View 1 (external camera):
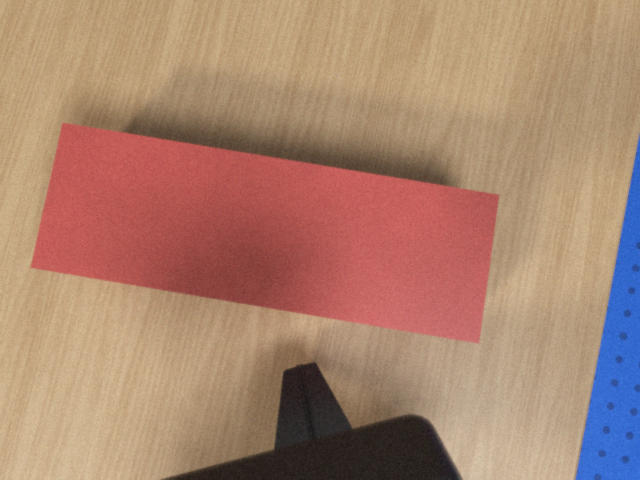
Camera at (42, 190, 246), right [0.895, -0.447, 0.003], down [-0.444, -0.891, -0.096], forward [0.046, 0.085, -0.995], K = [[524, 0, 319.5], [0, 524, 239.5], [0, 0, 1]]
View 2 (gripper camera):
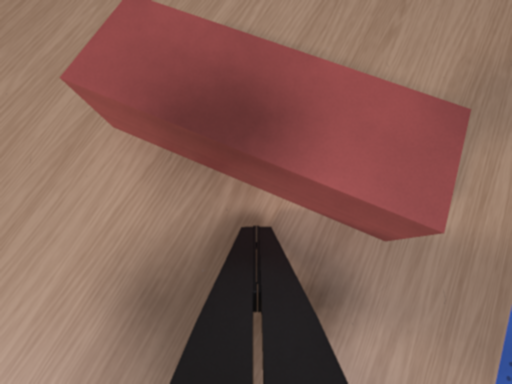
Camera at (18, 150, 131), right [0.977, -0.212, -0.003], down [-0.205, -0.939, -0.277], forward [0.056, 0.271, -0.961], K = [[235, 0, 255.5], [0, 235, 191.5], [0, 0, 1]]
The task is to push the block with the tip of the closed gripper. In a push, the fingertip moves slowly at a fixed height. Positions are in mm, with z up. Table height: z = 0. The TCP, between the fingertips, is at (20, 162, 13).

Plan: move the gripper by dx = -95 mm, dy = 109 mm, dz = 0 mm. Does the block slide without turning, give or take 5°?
Yes.

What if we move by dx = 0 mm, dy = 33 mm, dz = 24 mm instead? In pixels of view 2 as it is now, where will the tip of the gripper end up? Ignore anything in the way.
(239, 153)

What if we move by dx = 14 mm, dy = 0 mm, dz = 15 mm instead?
(286, 224)
